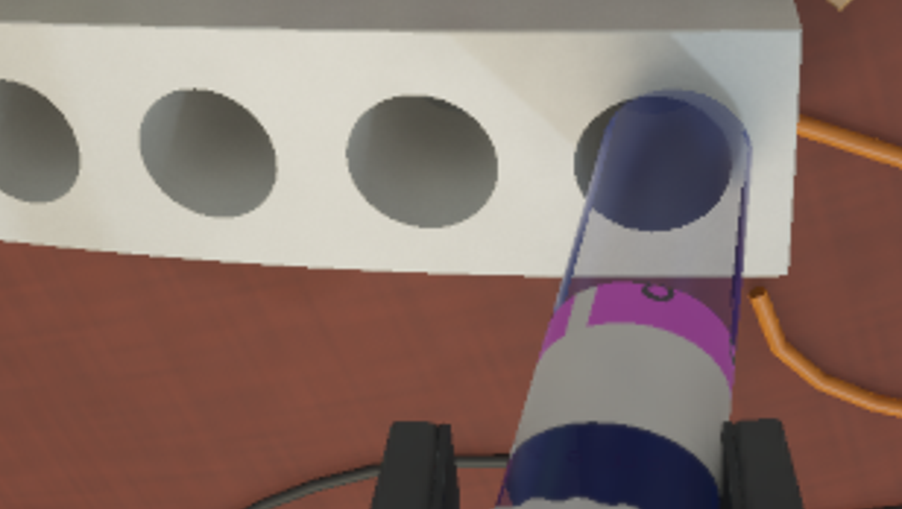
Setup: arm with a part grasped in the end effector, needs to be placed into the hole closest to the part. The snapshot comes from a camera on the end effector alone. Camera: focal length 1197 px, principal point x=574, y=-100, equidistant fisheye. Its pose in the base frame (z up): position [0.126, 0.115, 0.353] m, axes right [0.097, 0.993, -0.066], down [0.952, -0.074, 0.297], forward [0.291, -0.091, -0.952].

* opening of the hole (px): x=652, y=166
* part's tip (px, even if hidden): x=677, y=150
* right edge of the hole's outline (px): x=731, y=165
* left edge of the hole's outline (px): x=573, y=166
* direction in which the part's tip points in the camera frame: [0.17, -0.36, 0.92]
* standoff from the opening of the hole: 1 mm
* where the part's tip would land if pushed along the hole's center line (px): x=677, y=145

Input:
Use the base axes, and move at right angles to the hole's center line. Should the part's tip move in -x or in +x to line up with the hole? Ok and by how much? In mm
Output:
+x, 3 mm

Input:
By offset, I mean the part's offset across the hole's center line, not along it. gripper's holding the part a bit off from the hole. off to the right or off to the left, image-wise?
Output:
to the right

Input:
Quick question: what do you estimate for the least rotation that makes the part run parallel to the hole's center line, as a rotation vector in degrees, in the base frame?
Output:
[-7, -4, 0]

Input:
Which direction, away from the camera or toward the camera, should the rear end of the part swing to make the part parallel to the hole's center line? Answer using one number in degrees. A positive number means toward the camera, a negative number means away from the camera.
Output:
4

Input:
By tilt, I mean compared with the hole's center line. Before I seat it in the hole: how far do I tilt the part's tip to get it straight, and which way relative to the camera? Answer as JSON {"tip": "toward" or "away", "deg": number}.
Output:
{"tip": "away", "deg": 4}

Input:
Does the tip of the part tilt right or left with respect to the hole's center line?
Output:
right

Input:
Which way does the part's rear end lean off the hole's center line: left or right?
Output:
left

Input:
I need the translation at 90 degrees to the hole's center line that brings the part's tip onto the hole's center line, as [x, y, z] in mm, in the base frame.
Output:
[3.3, -4.1, 0.0]

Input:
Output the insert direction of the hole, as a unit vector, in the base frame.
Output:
[0.00, 0.00, -1.00]

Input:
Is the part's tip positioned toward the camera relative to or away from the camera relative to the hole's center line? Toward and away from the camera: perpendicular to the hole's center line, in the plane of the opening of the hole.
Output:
toward

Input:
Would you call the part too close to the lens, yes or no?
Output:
Yes
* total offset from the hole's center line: 5 mm
